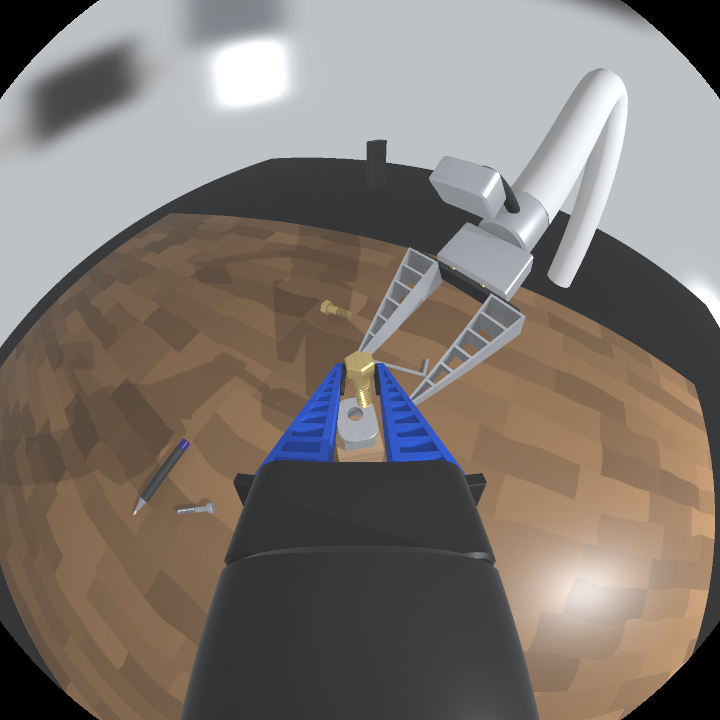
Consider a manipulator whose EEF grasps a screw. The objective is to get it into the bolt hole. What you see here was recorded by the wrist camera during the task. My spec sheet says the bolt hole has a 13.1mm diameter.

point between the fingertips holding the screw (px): [359, 367]
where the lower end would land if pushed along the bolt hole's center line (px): [364, 411]
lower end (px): [364, 402]
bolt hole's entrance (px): [355, 413]
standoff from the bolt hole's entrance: 15.7 mm

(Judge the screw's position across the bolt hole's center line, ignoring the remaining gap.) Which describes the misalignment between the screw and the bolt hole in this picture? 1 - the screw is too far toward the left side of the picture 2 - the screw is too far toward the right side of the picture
2

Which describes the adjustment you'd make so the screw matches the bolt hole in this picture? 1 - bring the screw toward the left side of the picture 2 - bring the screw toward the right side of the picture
1
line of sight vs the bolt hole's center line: 27°
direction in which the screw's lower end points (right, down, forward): [0.10, 0.73, 0.67]

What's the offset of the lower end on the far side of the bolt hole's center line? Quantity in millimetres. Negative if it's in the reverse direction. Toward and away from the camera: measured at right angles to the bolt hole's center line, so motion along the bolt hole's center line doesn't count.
2.1

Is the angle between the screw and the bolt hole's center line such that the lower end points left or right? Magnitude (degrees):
right, 6°

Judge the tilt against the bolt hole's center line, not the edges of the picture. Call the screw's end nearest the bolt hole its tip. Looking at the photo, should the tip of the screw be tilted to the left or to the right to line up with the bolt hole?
To the left.
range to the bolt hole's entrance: 23.1 cm

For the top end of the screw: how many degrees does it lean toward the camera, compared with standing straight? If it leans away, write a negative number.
-9°
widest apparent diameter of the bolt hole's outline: 16 px
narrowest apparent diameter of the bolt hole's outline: 14 px
